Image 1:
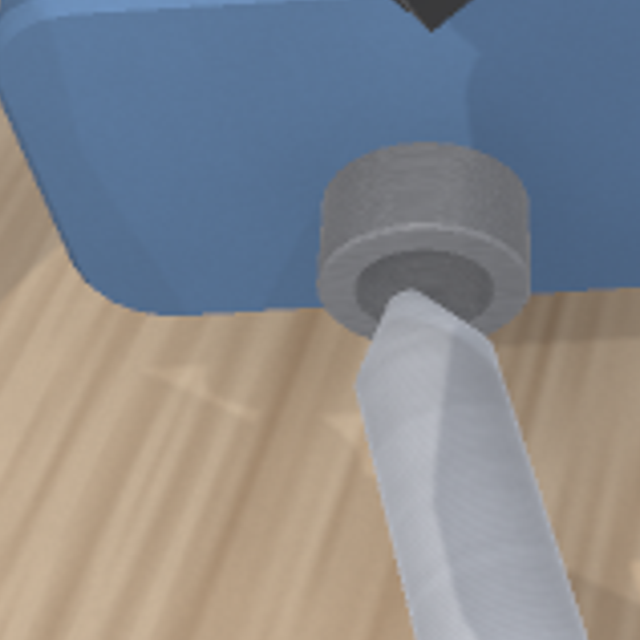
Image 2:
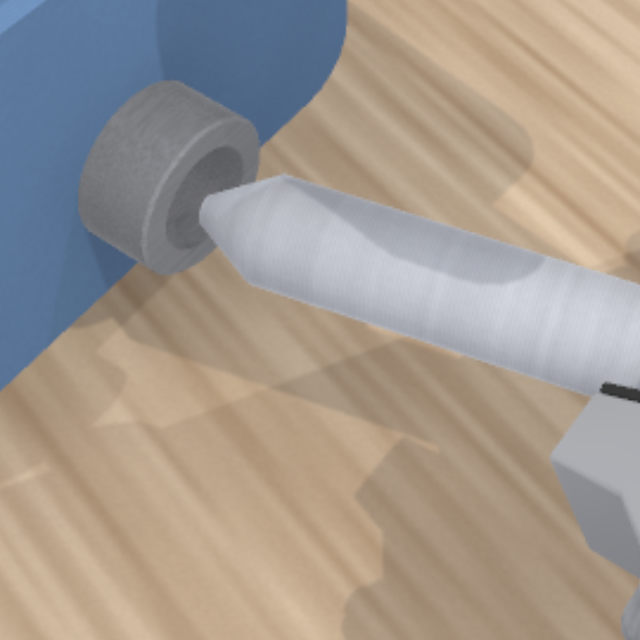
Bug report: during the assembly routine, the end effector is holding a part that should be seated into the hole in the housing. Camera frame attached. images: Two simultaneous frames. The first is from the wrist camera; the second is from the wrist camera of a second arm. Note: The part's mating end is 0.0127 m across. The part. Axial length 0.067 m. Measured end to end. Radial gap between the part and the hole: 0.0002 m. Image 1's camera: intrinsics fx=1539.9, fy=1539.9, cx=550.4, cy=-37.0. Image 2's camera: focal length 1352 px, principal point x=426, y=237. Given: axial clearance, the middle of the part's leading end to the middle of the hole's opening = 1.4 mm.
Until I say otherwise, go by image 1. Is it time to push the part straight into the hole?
No. Swing the part's tail end 14 degrees to the left, pivoting on its leading end. Move the part 2 mm to the right. Then slide it straight in.
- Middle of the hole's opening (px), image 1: x=424, y=291
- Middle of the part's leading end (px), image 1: x=405, y=301
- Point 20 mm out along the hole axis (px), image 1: x=421, y=493
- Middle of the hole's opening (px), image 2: x=205, y=198
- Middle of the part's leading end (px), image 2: x=205, y=209
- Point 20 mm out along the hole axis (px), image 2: x=349, y=283
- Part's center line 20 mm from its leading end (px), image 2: x=373, y=263
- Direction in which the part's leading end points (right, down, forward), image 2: [-0.94, -0.29, 0.19]
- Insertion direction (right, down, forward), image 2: [-0.82, -0.47, 0.33]
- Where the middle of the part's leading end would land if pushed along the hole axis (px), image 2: x=195, y=203
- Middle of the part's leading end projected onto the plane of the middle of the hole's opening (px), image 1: x=406, y=288
